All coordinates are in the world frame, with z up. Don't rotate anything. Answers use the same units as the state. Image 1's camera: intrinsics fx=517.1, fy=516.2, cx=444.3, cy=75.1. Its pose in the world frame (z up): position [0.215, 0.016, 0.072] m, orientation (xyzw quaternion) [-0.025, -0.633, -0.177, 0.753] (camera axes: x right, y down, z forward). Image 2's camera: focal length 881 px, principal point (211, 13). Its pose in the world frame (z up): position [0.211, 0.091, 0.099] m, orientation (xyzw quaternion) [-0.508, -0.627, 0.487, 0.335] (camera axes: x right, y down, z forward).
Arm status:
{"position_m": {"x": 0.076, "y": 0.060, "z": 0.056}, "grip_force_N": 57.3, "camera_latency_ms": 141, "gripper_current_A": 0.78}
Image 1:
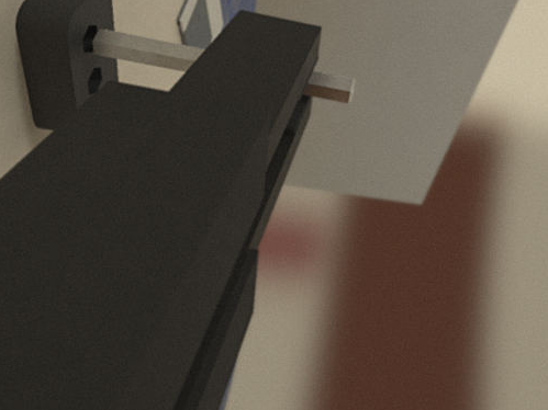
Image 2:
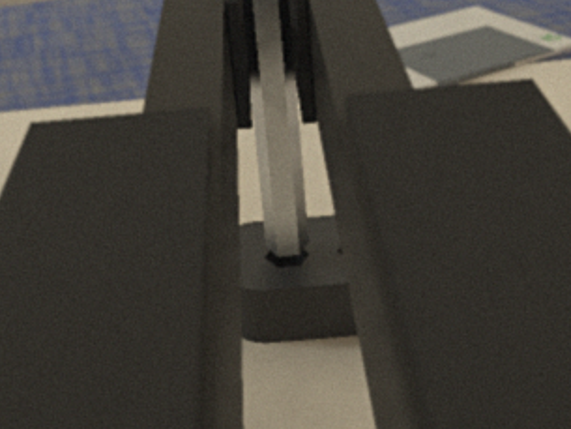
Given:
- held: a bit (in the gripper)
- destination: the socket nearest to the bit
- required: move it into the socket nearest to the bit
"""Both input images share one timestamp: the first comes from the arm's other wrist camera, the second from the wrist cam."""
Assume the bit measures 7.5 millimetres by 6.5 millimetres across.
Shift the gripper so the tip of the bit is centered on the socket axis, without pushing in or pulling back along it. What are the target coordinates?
{"x": 0.076, "y": 0.060, "z": 0.056}
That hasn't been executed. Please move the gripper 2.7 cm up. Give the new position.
{"x": 0.076, "y": 0.060, "z": 0.083}
